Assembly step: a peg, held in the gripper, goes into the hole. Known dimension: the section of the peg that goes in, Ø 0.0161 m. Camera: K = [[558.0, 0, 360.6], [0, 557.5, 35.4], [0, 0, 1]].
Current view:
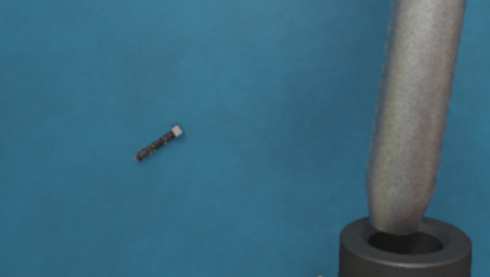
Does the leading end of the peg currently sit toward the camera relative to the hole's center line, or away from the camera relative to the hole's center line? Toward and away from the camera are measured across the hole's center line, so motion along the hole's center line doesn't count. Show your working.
Leading end at [393, 223], hole at [405, 236]
Gap along the axis ≈ 3.2 mm
Pushed straight in, it lands at [392, 237]
Its miss has a component of 2.3 px toward the camera
Scale that way ≈ 1.68 px/mm
Offset = 2.3 / 1.68 = 1.4 mm
Answer: toward
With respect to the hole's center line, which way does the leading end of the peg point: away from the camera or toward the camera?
away
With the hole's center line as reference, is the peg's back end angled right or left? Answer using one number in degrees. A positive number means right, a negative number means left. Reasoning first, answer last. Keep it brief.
Leading end at [393, 223]
50 mm back along its center line: [428, 6]
If it were straight, that would be at [401, 4]
The difference has a component of 26.9 px right
At about 4.51 px/mm, that's 26.9 / 4.51 = 6.0 mm
Its back end leans asin(6.0 / 50) = 7° that way, so its leading end points left
Answer: 7
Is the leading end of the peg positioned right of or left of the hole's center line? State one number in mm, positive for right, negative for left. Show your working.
Leading end at [393, 223], hole at [405, 236]
Gap along the axis ≈ 3.2 mm
Pushed straight in, it lands at [392, 237]
Its miss has a component of 12.4 px left
Scale that way ≈ 4.38 px/mm
Offset = 12.4 / 4.38 = 2.8 mm
Answer: -2.8
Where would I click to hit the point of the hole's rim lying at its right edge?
[443, 238]
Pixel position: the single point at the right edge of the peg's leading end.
[417, 228]
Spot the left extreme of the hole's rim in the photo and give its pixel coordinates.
[367, 233]
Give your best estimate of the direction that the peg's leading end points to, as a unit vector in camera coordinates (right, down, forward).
[-0.15, 0.99, 0.09]
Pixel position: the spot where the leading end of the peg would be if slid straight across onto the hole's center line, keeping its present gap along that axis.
[405, 222]
